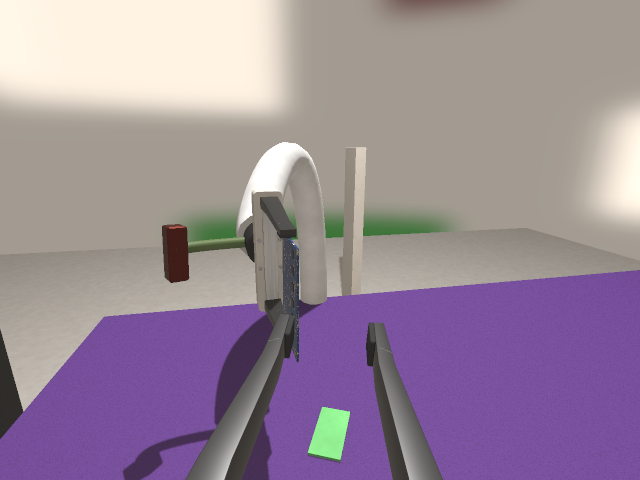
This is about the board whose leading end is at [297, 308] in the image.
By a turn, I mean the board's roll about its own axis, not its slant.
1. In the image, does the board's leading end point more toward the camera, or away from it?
toward
